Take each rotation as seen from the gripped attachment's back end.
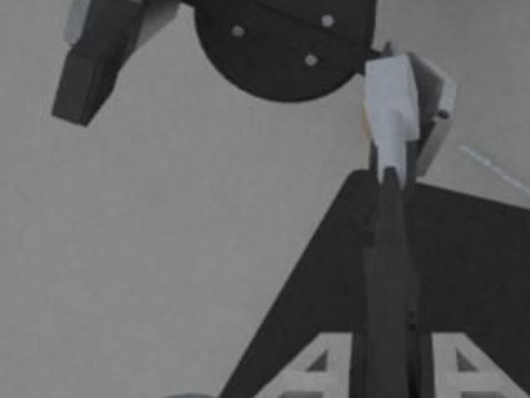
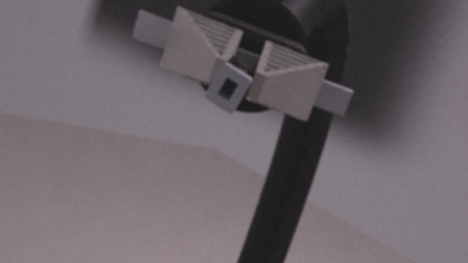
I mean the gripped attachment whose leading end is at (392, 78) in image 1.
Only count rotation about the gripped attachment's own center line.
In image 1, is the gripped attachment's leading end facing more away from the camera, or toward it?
Away
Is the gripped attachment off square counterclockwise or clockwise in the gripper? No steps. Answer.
Counterclockwise
